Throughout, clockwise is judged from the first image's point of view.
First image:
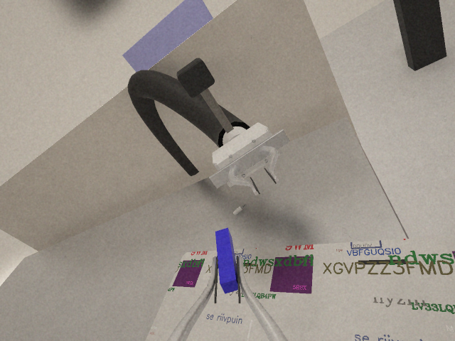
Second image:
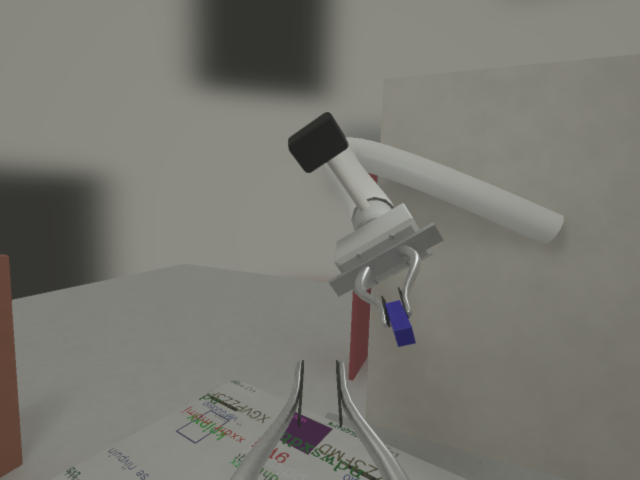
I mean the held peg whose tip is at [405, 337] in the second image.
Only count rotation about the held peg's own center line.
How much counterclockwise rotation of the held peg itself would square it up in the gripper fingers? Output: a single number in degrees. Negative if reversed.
-17

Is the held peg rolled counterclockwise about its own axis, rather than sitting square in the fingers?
Yes
